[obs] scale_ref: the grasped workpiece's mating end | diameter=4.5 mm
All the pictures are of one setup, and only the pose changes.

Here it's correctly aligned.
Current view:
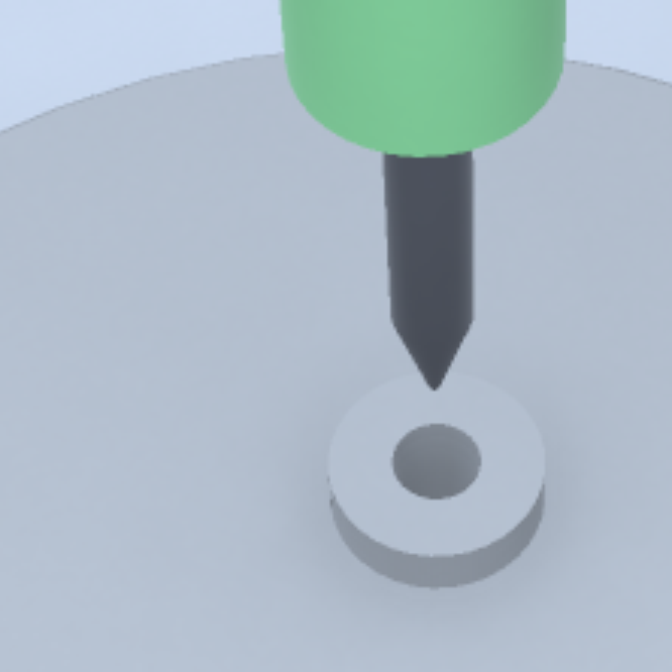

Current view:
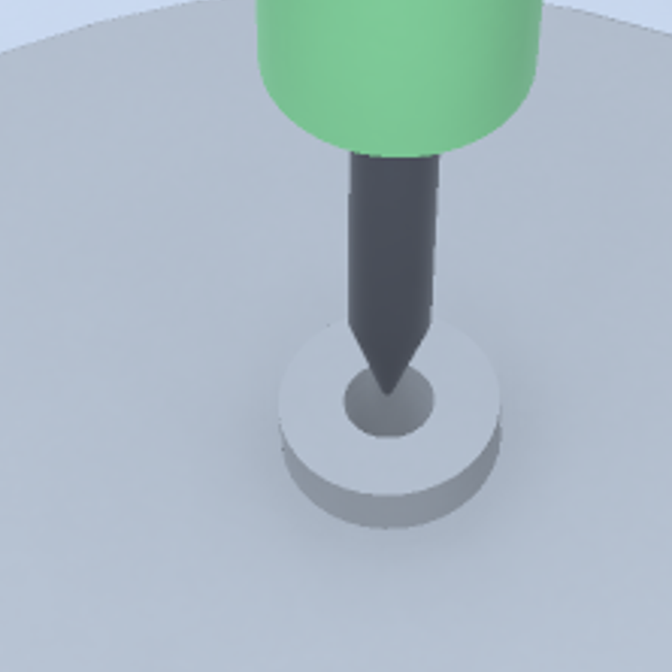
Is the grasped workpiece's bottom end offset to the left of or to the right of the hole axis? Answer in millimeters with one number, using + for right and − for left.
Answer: -0.1
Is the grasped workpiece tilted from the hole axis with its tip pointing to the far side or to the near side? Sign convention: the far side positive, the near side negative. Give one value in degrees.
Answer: -0.4

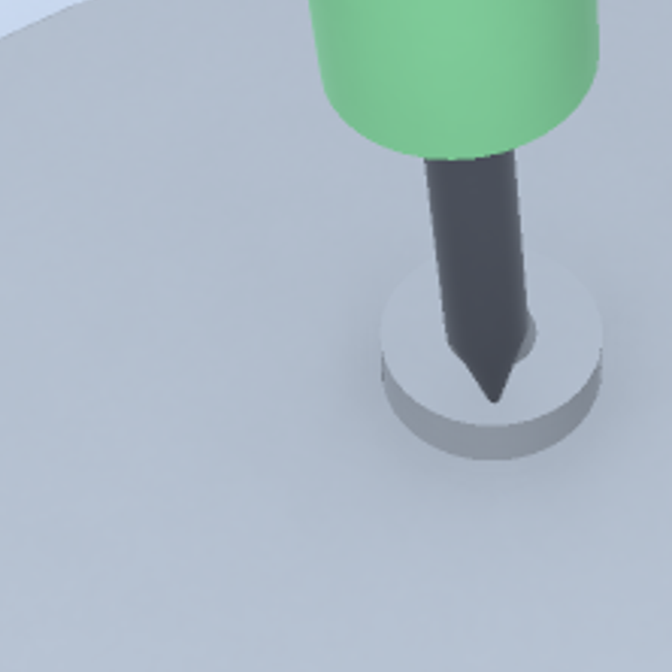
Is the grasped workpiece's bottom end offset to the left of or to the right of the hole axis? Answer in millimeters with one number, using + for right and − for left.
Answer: 0.2
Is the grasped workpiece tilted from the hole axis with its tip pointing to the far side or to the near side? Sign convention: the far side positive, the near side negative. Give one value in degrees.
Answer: -1.3
